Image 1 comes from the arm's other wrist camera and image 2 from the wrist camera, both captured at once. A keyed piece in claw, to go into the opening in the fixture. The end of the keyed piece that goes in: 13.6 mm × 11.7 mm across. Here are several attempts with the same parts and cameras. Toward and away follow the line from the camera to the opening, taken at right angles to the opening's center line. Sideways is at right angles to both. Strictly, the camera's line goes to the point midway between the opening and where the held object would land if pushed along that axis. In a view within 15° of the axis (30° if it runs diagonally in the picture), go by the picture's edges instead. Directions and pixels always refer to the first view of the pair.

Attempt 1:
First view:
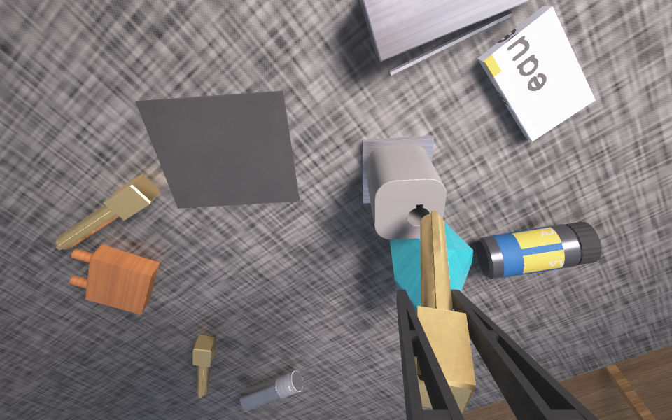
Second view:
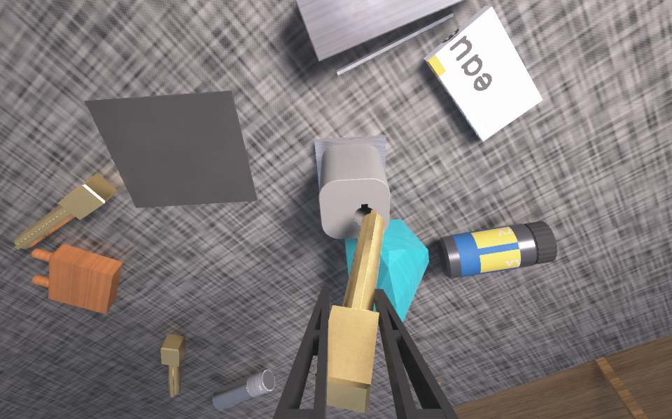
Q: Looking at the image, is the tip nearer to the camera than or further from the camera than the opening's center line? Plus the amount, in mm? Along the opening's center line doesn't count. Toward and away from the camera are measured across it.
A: Nearer, 4.4 mm
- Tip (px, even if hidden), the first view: (432, 222)
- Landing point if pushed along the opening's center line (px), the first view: (426, 207)
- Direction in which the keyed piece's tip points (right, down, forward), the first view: [0.20, -0.56, 0.80]

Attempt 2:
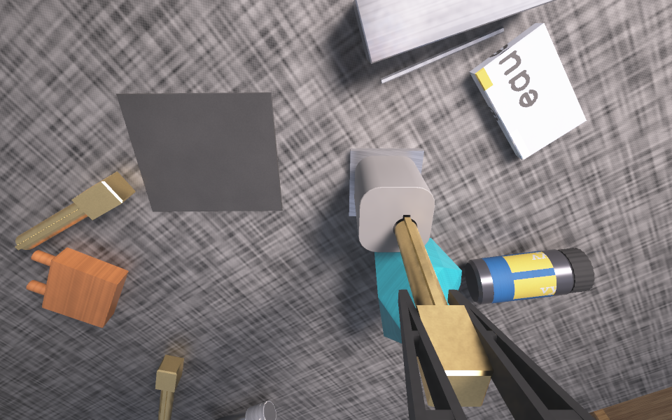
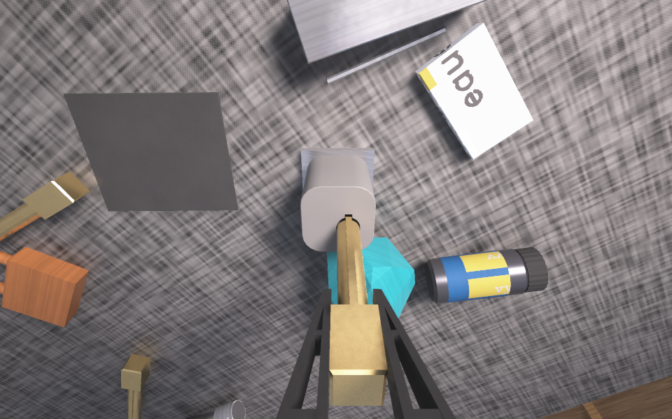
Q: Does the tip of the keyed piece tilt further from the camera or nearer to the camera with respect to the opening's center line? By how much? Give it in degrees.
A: 0 deg
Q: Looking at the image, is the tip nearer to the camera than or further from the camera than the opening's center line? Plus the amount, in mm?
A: 0.0 mm
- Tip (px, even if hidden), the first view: (405, 229)
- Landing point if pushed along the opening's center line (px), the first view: (405, 228)
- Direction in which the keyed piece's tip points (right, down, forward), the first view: [0.00, -0.48, 0.88]
